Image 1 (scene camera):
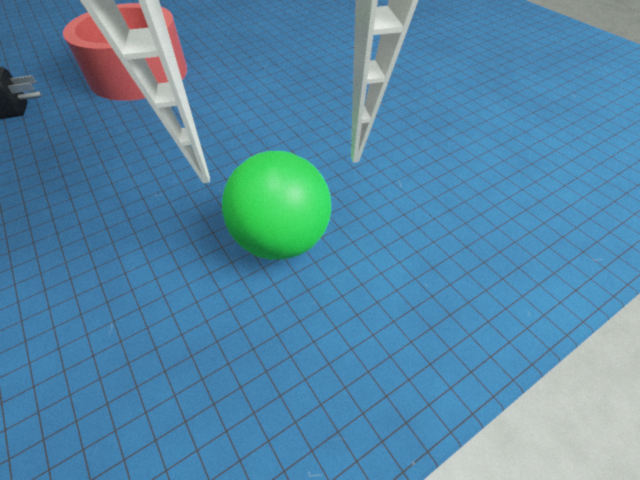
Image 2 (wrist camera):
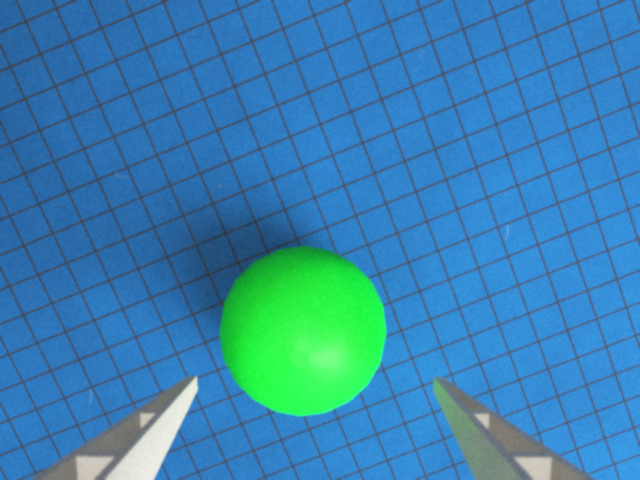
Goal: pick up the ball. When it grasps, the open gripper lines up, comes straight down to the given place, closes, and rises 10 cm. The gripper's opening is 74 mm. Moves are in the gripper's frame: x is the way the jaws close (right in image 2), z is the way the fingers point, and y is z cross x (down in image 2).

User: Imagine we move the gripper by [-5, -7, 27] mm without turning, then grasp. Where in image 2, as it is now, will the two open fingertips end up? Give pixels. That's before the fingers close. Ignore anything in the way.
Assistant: [204, 334] and [401, 334]

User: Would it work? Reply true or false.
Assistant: true
